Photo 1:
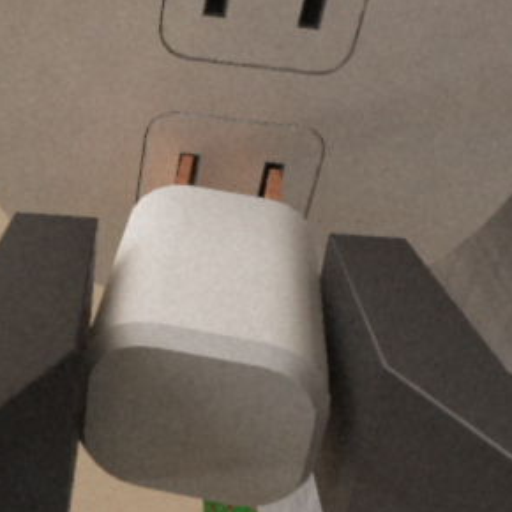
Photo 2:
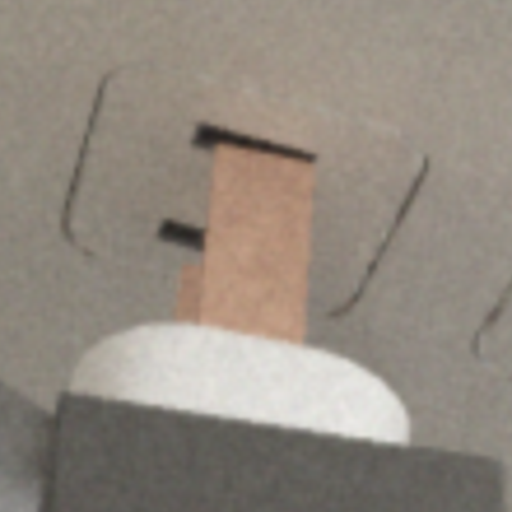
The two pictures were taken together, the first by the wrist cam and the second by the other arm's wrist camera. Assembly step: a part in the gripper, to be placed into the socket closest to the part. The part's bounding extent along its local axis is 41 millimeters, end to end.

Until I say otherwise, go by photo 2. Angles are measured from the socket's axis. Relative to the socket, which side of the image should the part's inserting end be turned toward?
Right
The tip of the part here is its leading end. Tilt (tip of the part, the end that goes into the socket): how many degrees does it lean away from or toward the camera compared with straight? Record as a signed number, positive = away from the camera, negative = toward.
8°
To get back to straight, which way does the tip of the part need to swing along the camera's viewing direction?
Toward the camera
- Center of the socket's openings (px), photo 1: (228, 179)
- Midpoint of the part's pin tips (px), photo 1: (228, 179)
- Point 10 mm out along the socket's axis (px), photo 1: (233, 225)
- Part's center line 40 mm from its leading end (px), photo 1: (197, 417)
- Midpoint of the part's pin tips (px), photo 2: (245, 217)
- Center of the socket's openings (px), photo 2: (232, 198)
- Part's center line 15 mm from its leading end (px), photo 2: (228, 401)
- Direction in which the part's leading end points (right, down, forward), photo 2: [0.21, -0.68, 0.70]
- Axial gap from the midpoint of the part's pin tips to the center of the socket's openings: 1.4 mm
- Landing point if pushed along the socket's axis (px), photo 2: (248, 200)
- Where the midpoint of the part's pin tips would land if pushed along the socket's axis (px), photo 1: (227, 174)
